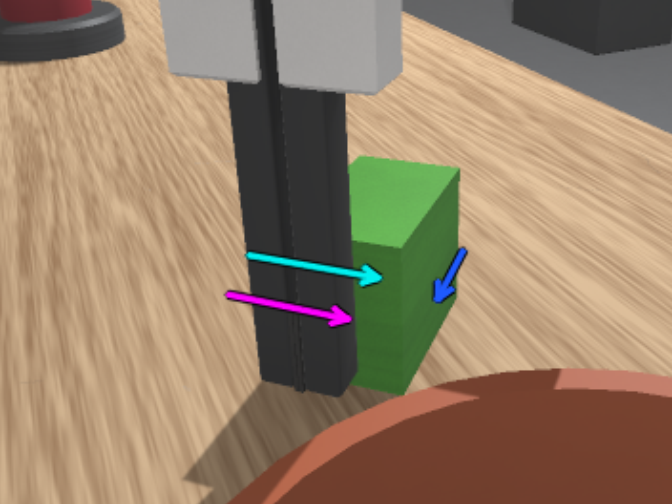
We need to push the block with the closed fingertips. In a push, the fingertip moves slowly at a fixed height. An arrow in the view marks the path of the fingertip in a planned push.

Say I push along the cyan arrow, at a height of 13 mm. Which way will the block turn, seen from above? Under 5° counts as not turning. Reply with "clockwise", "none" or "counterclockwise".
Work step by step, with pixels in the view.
The push goes from (249, 255) to (378, 277).
In the view, it goes mostly right.
The center of mass is at (380, 267). Projected to the push's height, it's at (380, 294).
The push's line passes above the center of mass.
Pushing right, above the center of mass, turns it clockwise.
Answer: clockwise
